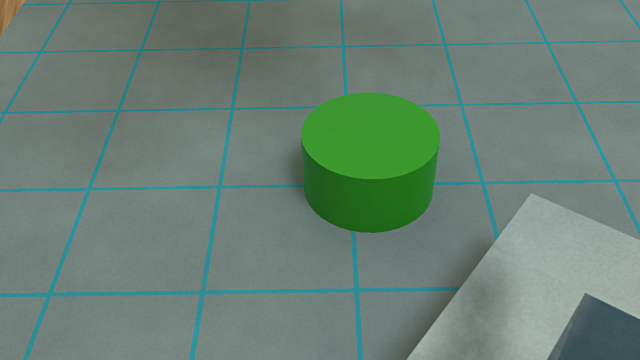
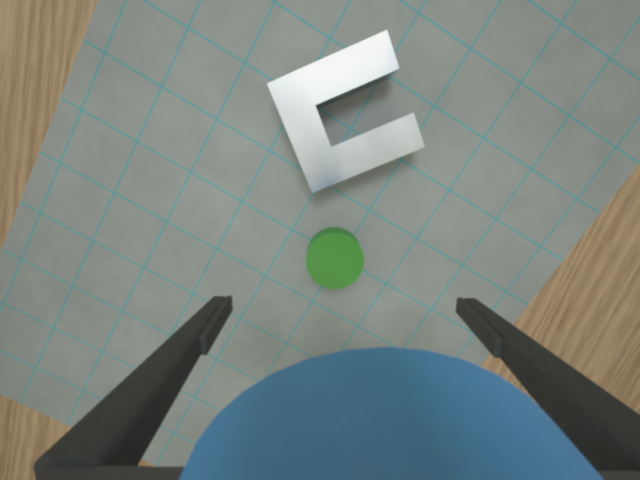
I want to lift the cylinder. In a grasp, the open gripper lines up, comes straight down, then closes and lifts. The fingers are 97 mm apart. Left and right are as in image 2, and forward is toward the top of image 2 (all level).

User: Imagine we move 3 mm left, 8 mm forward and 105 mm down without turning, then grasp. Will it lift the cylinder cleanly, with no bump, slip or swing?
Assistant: No

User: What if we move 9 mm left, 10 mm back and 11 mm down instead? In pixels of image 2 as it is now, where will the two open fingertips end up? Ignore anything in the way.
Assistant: [220, 312] and [426, 314]

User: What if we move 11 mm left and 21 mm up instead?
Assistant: [189, 324] and [445, 326]

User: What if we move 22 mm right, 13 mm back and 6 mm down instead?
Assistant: [285, 324] and [496, 325]

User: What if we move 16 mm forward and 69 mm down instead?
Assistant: [258, 233] and [416, 234]

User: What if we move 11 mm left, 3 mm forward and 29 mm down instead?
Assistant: [225, 274] and [414, 276]

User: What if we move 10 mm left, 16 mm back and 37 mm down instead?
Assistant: [232, 302] and [410, 303]
